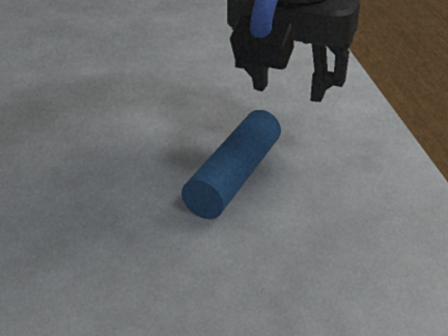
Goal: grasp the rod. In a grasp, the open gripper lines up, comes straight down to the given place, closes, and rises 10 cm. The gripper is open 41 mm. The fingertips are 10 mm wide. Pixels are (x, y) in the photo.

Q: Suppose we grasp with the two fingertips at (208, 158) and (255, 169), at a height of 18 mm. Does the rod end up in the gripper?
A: Yes
